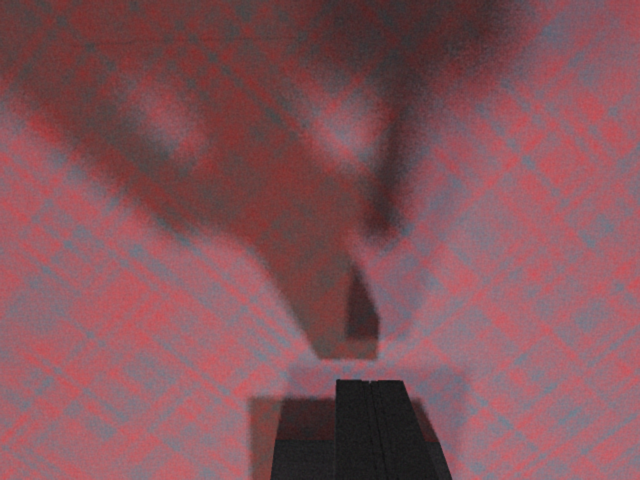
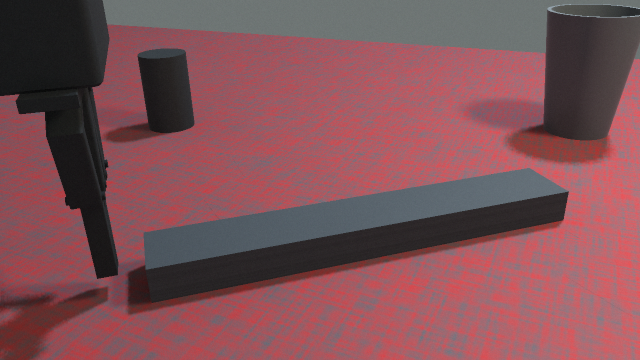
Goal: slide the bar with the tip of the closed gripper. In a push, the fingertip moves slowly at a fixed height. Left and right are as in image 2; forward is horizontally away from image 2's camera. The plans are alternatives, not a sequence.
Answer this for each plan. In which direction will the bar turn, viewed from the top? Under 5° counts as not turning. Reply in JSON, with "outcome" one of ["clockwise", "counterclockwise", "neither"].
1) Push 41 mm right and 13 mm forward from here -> {"outcome": "neither"}
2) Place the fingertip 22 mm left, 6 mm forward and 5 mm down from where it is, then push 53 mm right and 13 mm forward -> {"outcome": "neither"}
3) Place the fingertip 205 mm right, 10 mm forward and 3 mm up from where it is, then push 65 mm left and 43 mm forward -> {"outcome": "neither"}
